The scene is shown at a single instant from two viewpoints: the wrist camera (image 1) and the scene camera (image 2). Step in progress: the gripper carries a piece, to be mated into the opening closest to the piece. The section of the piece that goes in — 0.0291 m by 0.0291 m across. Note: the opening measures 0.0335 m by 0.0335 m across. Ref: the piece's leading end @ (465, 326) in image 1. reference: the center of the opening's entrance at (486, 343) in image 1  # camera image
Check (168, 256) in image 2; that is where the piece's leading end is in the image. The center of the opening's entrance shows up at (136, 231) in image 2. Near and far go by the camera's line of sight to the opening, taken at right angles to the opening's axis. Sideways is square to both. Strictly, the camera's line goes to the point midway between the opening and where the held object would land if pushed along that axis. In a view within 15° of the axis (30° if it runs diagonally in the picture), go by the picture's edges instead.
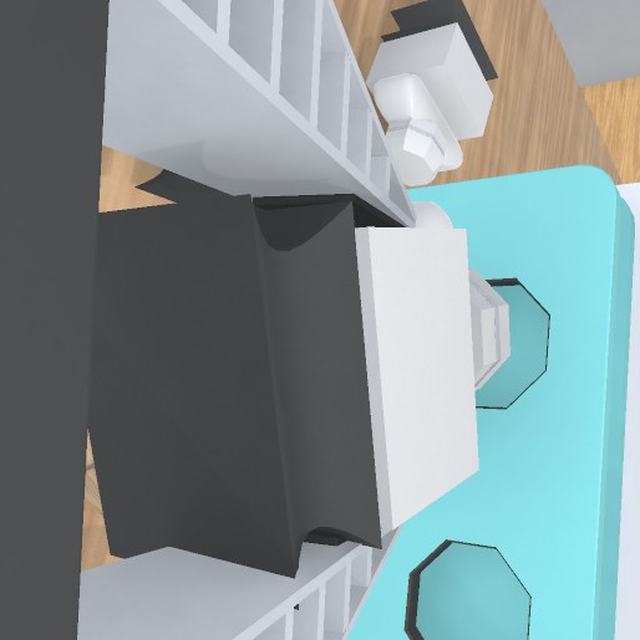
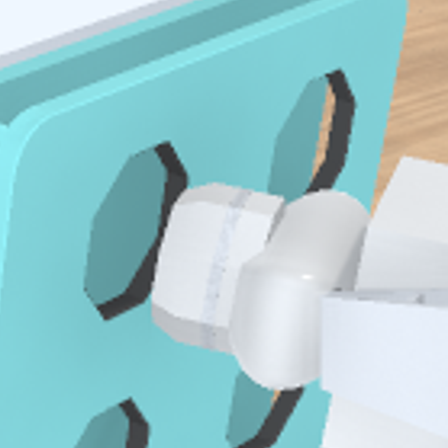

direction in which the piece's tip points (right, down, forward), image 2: [-0.94, -0.23, 0.24]
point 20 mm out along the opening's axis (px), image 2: (224, 262)
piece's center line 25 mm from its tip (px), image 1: (410, 341)
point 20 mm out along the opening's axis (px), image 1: (449, 326)
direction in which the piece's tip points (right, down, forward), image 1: [0.46, -0.19, 0.87]
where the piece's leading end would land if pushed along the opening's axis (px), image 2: (128, 242)
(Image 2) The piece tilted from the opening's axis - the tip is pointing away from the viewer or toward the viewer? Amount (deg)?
18° toward
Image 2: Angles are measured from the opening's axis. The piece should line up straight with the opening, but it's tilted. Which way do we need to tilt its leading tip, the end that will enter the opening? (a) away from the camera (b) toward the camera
a
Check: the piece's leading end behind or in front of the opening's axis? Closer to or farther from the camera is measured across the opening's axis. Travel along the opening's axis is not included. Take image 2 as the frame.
in front
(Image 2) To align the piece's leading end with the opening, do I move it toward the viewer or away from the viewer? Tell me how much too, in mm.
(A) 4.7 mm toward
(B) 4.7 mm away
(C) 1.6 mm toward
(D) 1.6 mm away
D
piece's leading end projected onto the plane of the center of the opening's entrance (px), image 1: (481, 333)
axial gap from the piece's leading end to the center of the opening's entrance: 9.1 mm
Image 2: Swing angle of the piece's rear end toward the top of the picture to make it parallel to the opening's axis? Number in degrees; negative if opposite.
-7
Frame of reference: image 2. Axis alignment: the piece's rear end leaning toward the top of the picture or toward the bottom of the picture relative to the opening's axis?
up
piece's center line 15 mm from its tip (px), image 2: (244, 273)
